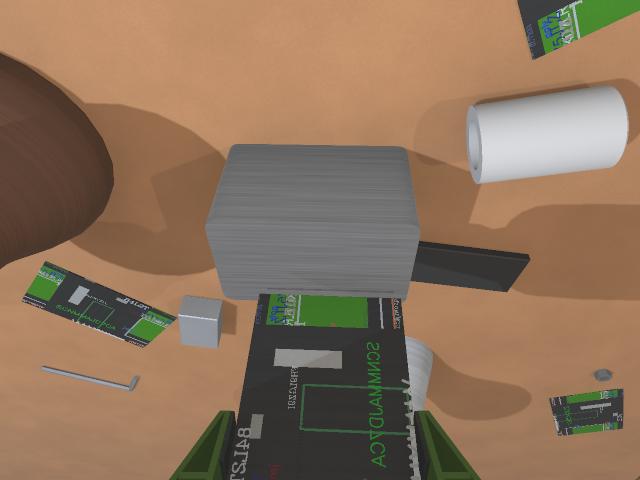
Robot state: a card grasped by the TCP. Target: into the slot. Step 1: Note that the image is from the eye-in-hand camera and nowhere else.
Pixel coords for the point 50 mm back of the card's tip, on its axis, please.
[325, 430]

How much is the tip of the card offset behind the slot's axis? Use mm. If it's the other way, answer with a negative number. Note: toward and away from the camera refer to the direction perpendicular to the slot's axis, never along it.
-15.1

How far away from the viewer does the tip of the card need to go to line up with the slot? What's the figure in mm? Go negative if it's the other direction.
15.1

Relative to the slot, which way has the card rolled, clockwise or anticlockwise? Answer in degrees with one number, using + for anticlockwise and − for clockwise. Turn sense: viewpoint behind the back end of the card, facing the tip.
-1

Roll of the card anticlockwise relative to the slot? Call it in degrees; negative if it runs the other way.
-1

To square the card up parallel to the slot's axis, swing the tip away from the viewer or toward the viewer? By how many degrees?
0 degrees

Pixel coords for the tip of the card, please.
[329, 296]

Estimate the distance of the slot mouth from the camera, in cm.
19.0 cm

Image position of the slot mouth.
[330, 290]

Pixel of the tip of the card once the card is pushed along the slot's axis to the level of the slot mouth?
[330, 267]

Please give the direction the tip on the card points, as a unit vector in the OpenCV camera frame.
[0.04, -0.71, 0.70]

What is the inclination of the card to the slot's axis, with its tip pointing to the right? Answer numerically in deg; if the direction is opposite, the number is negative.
0

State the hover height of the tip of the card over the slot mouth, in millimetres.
14.4 mm
